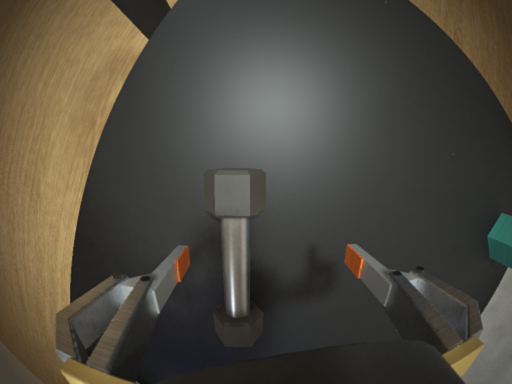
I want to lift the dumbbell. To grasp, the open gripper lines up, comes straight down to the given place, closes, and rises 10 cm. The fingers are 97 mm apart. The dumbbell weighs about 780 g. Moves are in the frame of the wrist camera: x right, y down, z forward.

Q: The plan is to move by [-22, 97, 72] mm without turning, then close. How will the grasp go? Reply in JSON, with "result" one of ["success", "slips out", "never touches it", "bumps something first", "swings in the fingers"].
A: {"result": "swings in the fingers"}

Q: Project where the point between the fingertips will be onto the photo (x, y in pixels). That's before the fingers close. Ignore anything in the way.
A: [242, 323]
